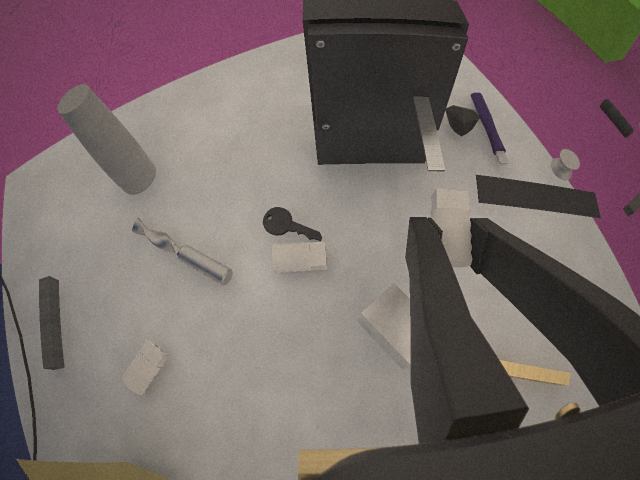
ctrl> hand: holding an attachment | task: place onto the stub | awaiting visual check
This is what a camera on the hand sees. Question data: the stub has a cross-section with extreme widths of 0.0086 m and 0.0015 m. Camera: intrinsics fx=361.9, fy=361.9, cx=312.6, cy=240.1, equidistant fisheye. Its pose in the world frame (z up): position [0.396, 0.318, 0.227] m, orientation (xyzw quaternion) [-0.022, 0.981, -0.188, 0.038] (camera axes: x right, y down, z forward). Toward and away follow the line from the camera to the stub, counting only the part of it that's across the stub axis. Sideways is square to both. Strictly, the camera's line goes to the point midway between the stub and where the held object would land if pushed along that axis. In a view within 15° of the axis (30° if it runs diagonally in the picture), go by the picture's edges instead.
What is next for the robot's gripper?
Tilt the attachment's rear end 7.0 degrees right and 4.0 degrees to the near side, pivoting on its leading end. Twist it 2.0 degrees counterclockwise, as seen from its rear end. Move the attachment 4.3 mm left and 1.9 mm to the near side. Then push it straight on.
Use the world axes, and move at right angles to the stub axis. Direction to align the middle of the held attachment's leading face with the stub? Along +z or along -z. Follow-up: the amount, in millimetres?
+z, 0.3 mm
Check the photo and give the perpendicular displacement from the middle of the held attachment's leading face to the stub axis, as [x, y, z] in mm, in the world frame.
[4.7, 0.3, 0.3]
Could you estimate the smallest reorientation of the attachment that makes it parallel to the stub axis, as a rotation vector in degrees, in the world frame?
[6, 0, 5]
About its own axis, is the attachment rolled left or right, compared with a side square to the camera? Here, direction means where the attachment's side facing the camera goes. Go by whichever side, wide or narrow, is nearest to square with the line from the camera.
right
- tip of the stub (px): [436, 171]
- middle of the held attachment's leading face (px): [449, 193]
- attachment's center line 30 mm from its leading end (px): [451, 255]
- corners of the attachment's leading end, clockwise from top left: [436, 187], [469, 191], [462, 198], [430, 195]
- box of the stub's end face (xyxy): [427, 170, 445, 172]
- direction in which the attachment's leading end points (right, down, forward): [0.09, -0.96, 0.26]
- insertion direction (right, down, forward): [0.00, -0.93, 0.37]
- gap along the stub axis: 12.1 mm
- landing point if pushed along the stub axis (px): [445, 171]
